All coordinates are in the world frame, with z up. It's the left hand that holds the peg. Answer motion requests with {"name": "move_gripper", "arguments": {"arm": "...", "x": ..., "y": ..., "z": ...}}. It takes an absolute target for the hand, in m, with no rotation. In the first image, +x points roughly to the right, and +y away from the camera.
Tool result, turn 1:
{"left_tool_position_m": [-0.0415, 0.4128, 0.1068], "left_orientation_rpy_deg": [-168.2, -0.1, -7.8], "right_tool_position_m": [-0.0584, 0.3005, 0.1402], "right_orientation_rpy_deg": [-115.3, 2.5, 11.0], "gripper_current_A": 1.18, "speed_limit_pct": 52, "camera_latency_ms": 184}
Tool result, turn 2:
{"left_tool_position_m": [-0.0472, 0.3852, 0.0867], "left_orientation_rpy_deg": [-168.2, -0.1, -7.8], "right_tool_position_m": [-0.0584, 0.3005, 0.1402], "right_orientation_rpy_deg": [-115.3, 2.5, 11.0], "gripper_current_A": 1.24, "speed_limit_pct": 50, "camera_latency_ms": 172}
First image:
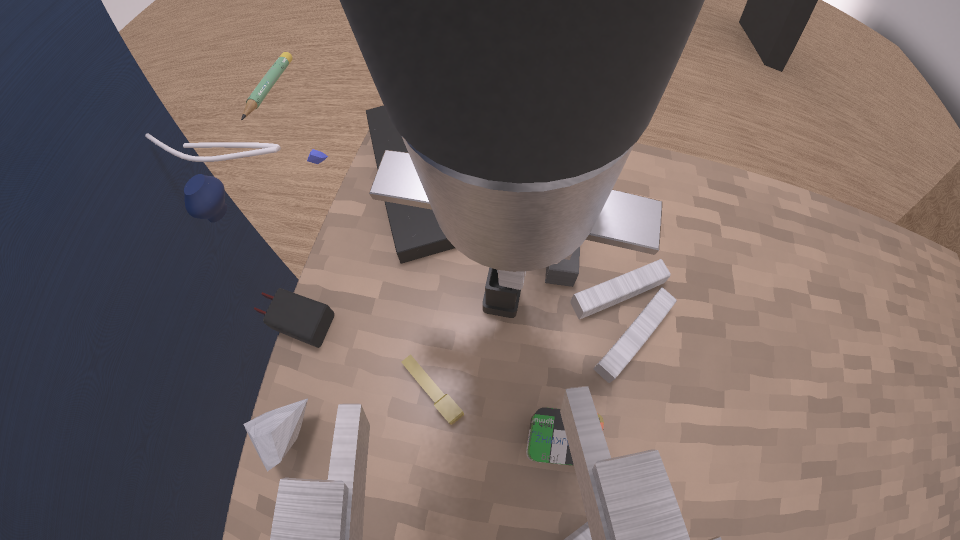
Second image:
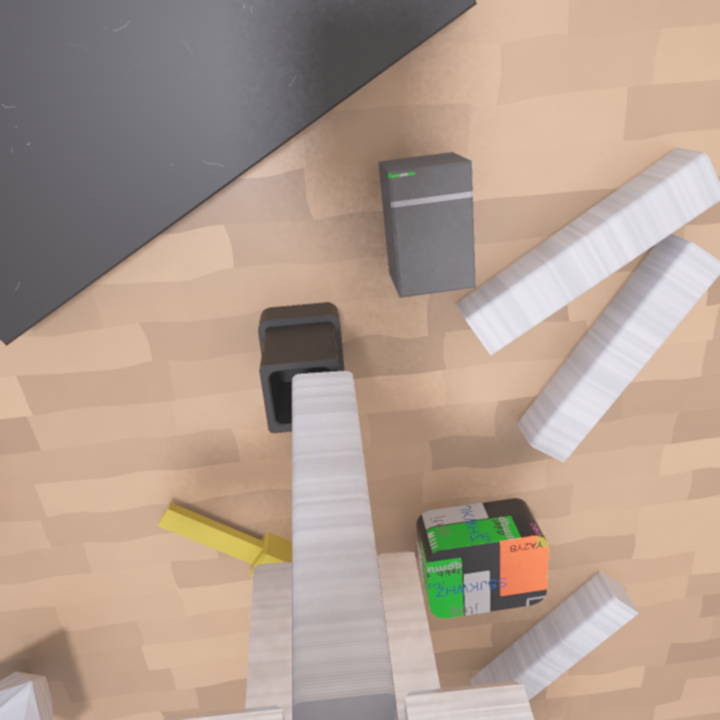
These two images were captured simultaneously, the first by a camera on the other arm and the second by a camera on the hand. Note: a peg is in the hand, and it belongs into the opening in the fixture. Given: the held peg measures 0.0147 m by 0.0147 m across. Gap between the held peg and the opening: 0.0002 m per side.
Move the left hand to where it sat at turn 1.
{"name": "move_gripper", "arguments": {"arm": "left", "x": -0.0415, "y": 0.4128, "z": 0.1068}}
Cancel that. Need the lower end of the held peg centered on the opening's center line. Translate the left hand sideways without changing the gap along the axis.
{"name": "move_gripper", "arguments": {"arm": "left", "x": -0.0526, "y": 0.3851, "z": 0.0867}}
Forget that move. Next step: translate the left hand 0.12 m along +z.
{"name": "move_gripper", "arguments": {"arm": "left", "x": -0.0472, "y": 0.3852, "z": 0.2067}}
